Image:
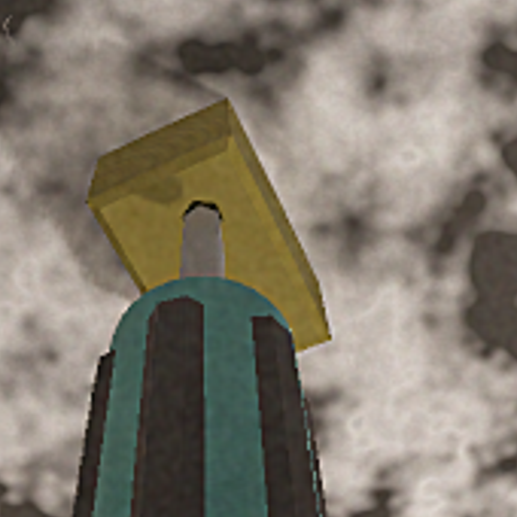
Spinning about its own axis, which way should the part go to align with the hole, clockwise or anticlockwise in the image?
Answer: It should go anticlockwise.

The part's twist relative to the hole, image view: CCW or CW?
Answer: CW

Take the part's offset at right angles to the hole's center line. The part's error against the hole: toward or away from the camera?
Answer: Toward
